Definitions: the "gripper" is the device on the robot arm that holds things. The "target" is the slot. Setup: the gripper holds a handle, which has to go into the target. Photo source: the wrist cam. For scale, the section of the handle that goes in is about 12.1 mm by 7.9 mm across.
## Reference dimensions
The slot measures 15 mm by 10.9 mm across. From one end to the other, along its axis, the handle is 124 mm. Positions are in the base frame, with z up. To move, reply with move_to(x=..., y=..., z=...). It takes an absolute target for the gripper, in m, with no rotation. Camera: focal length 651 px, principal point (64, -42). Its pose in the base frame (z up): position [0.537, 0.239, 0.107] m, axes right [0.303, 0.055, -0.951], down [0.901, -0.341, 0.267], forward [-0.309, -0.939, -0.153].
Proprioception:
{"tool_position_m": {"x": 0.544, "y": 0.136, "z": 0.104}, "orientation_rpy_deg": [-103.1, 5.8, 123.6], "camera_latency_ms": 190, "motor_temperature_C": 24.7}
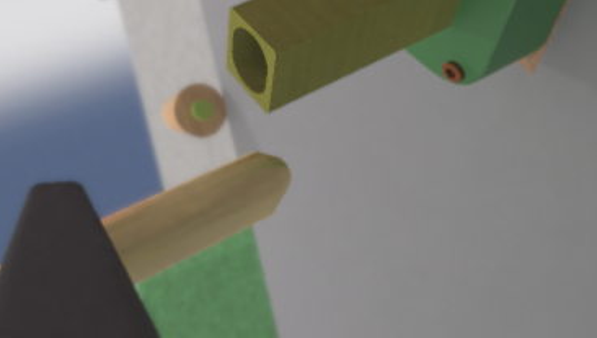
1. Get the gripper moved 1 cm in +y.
move_to(x=0.544, y=0.146, z=0.104)
